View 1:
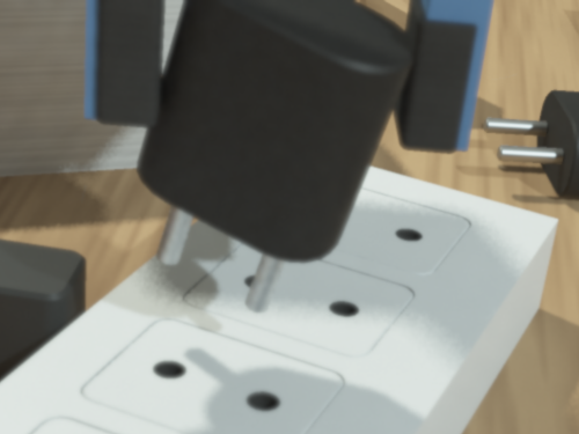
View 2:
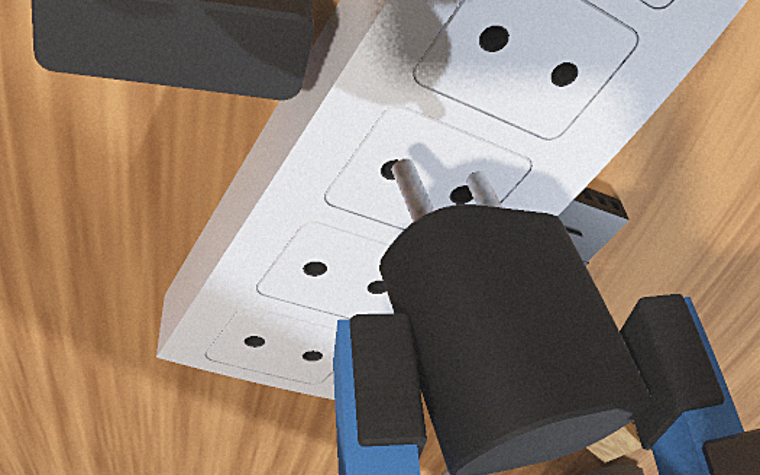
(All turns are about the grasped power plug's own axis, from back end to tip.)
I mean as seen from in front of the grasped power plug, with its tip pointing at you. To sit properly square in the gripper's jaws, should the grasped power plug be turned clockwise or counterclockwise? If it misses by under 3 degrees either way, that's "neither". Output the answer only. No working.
clockwise
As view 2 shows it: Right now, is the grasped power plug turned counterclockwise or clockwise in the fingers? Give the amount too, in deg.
clockwise, 25 degrees
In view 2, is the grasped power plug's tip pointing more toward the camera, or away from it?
away
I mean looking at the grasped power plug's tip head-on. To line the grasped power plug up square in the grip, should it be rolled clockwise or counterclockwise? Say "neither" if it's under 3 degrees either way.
clockwise
